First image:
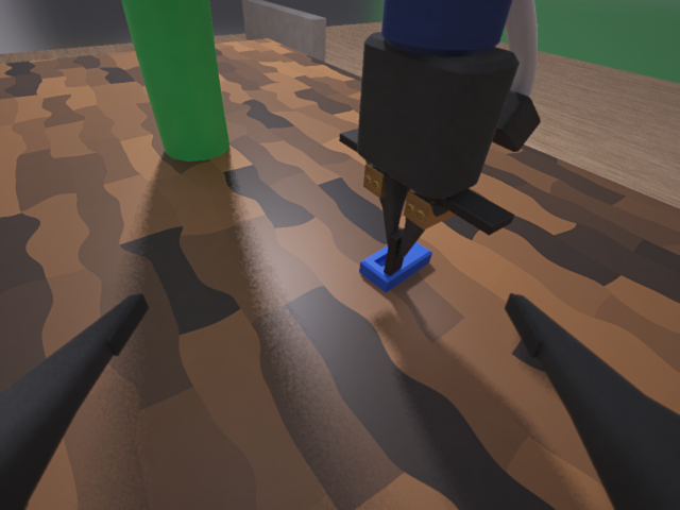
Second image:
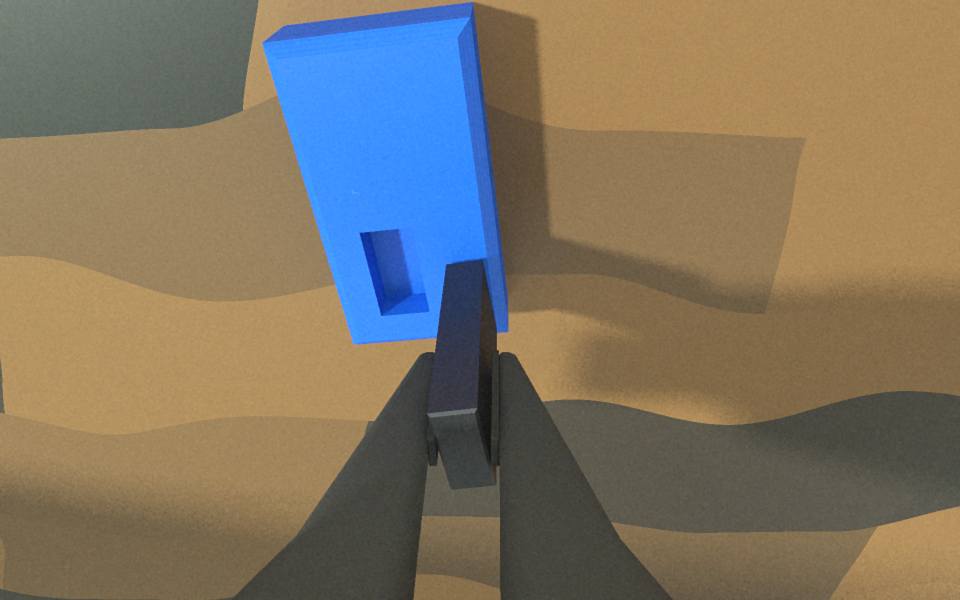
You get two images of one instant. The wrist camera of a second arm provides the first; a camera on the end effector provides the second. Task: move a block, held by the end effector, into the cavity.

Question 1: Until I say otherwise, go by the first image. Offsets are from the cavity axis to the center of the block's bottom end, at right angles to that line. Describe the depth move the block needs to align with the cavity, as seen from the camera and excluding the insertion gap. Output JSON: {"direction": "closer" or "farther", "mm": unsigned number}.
{"direction": "farther", "mm": 11.3}
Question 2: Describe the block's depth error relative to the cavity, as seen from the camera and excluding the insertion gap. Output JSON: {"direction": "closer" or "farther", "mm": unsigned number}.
{"direction": "closer", "mm": 11.3}
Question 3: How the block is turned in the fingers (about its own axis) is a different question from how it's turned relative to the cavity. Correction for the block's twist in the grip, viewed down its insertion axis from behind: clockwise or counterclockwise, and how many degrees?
Clockwise 9°
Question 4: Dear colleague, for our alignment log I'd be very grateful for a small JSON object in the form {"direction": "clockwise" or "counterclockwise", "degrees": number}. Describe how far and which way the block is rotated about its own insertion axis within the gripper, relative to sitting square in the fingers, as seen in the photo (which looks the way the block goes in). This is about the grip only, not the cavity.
{"direction": "counterclockwise", "degrees": 9}
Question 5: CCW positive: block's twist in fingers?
+9°
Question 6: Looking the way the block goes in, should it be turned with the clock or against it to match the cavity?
With it
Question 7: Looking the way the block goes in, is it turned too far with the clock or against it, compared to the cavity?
Against it
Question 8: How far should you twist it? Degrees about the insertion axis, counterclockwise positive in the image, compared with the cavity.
-3
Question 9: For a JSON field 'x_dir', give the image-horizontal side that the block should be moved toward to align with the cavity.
left
